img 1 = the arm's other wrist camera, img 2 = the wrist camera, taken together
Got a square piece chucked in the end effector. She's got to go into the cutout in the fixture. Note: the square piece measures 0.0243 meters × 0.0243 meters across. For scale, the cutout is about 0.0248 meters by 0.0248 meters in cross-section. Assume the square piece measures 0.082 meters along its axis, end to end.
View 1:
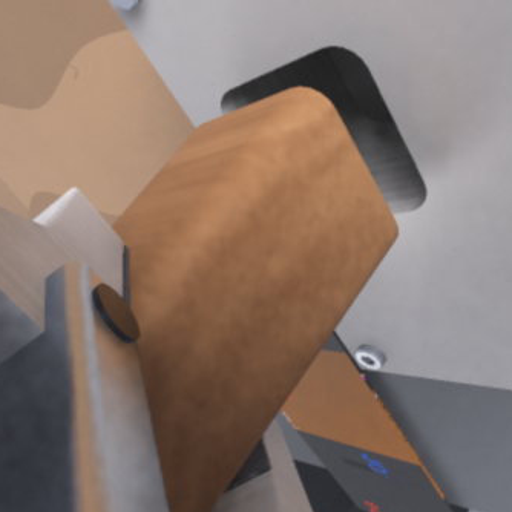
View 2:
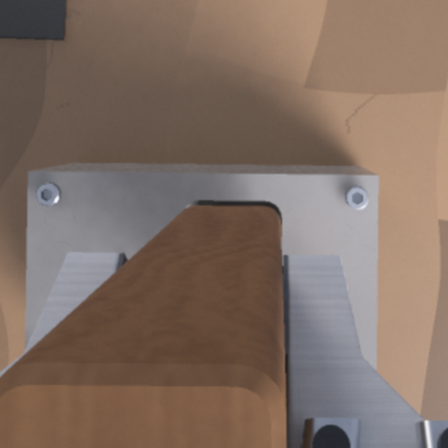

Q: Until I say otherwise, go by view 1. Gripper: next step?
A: It's lined up and straight, so guide it straight in.

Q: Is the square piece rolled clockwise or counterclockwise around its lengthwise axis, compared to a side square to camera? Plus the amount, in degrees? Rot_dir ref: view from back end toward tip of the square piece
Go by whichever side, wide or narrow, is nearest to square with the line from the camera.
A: Clockwise, 29 degrees

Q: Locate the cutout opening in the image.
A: (317, 150)

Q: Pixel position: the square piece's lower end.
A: (295, 178)

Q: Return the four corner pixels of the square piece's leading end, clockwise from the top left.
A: (199, 130), (320, 83), (401, 232), (277, 243)

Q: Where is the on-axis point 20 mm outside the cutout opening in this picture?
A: (236, 253)

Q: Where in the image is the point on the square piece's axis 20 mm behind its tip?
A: (211, 285)

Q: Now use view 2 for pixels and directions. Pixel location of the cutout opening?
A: (231, 250)

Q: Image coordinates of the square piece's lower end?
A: (229, 256)

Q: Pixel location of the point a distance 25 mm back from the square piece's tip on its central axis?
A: (216, 290)

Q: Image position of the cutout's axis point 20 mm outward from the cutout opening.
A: (222, 274)

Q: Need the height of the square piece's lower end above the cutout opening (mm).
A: 5.7 mm

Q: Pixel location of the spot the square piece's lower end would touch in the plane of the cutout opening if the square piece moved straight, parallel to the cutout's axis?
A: (231, 250)

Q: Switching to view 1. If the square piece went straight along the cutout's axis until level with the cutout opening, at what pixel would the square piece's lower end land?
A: (317, 150)
